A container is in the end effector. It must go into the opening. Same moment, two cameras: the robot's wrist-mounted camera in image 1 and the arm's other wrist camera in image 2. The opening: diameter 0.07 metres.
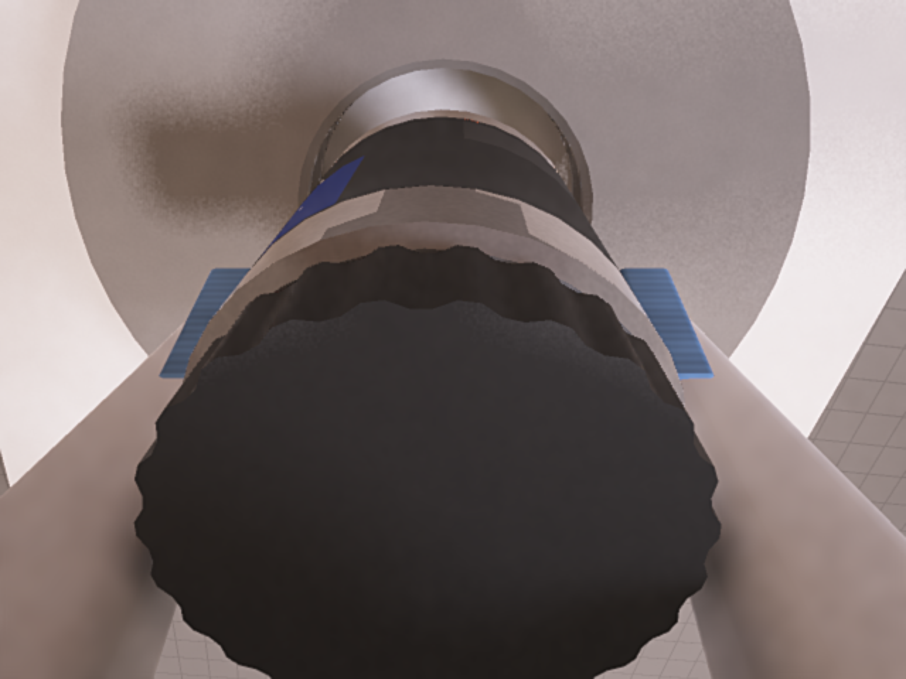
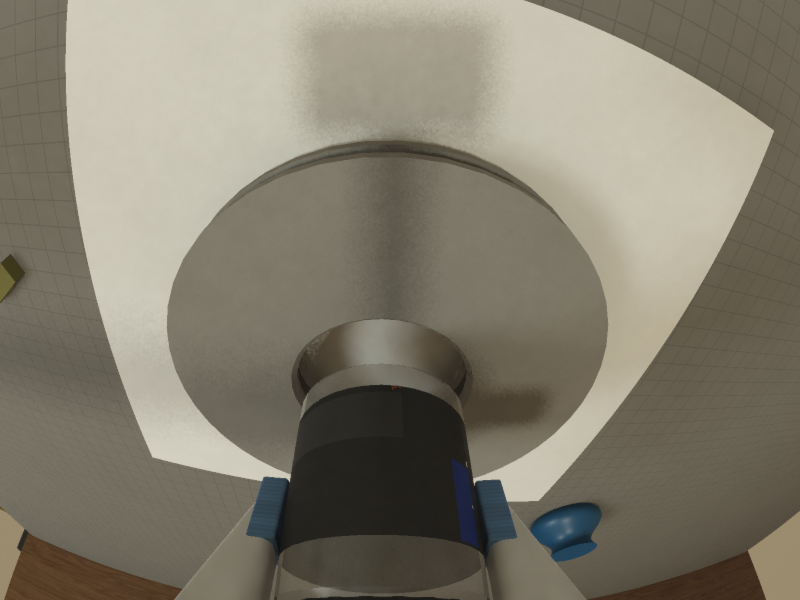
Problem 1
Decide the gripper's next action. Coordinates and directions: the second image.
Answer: It's lined up and straight, so push it straight in.

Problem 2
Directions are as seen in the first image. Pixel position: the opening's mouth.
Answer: (445,219)

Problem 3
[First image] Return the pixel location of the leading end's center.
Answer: (444,245)

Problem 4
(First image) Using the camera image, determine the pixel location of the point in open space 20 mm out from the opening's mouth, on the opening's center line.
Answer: (444,248)

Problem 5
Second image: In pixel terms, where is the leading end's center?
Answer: (382,416)

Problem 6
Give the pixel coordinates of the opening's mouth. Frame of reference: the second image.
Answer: (382,389)

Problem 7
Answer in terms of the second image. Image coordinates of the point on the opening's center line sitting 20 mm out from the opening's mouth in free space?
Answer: (381,429)

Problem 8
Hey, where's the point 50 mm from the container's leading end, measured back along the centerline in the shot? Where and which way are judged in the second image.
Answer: (381,539)

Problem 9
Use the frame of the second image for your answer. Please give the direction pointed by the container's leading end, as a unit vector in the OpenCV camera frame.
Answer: [-0.02, -0.59, 0.81]

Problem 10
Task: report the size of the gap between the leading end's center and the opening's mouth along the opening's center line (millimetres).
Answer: 14.8 mm

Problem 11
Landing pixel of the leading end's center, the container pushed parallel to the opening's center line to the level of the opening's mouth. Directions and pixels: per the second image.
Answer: (382,387)

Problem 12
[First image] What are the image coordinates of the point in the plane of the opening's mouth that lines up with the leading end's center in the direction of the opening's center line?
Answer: (445,225)
